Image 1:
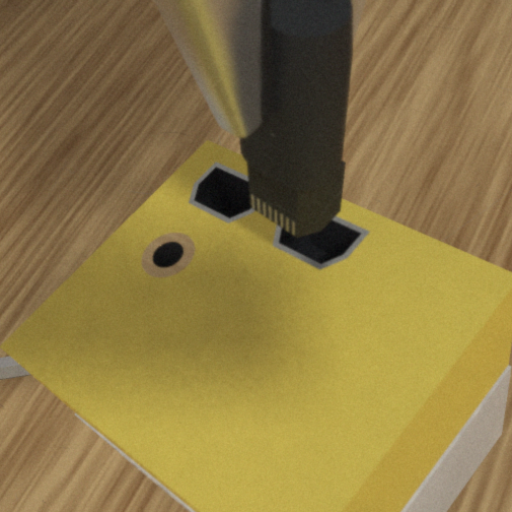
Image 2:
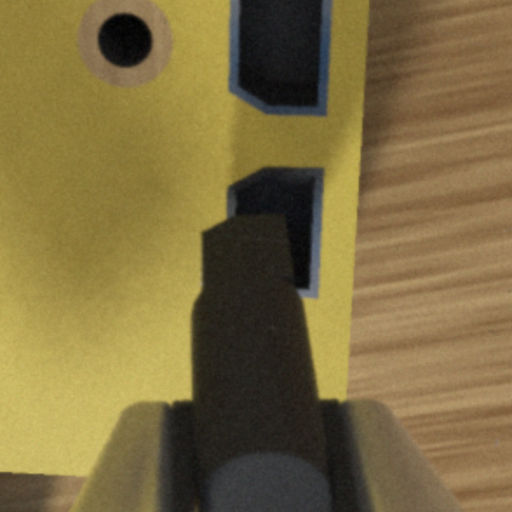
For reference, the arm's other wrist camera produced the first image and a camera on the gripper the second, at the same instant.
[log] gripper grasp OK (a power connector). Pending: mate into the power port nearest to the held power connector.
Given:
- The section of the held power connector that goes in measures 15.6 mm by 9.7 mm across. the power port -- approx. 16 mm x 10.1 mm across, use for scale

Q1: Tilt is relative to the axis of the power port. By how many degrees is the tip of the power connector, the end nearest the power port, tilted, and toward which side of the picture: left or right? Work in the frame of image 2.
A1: 5.9° to the left
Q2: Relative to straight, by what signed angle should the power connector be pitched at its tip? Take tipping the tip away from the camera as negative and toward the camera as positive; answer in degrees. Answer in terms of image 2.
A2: -12.0°
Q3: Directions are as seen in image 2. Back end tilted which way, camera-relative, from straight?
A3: Away from the camera.
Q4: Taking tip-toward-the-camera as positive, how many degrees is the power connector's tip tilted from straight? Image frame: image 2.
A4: 12.0 degrees
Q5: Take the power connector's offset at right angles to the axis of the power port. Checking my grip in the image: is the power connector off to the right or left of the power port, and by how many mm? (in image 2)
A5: Left, 4 mm
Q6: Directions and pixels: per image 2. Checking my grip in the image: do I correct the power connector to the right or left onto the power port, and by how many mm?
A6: Right, 4 mm
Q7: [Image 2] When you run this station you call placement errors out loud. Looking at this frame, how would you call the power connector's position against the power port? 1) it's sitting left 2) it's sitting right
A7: 1
